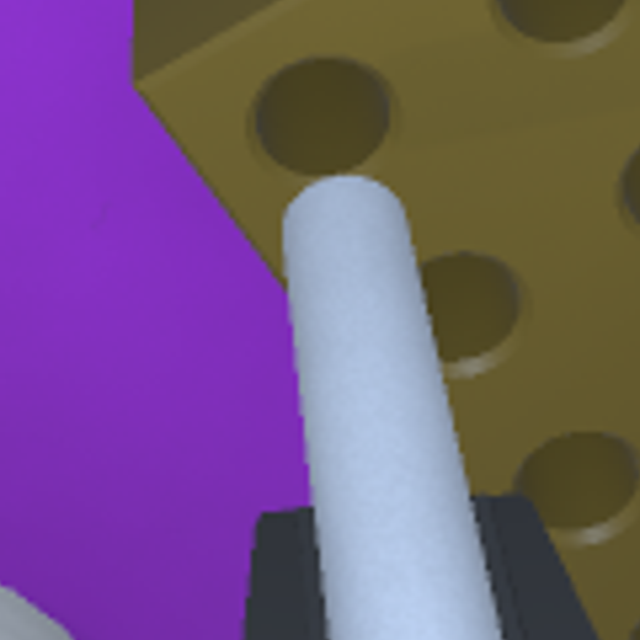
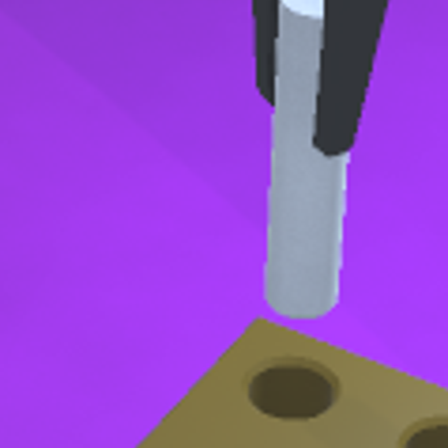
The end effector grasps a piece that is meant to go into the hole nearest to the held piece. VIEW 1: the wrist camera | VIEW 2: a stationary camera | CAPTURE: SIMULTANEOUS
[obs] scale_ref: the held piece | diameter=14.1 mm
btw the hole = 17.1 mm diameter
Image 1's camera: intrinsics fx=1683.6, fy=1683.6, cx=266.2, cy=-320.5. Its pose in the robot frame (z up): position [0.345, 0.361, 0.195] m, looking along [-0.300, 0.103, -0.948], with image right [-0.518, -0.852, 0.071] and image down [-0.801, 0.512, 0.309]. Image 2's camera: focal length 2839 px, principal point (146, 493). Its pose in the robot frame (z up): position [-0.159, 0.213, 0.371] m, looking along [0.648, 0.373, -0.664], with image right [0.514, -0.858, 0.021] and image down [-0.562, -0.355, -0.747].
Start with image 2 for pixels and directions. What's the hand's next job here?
It's lined up and straight, so guide it straight in.
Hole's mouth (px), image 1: (324, 124)
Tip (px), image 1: (343, 224)
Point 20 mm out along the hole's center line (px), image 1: (342, 222)
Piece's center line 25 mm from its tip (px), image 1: (370, 380)
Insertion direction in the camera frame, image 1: [-0.07, -0.31, 0.95]
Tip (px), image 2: (301, 299)
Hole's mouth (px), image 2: (291, 387)
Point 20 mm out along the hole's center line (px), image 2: (296, 307)
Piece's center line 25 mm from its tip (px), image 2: (307, 192)
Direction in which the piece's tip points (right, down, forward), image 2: [-0.01, 0.75, 0.66]
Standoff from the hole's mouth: 21.5 mm
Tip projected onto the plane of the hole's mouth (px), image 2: (294, 385)
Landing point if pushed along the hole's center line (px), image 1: (323, 118)
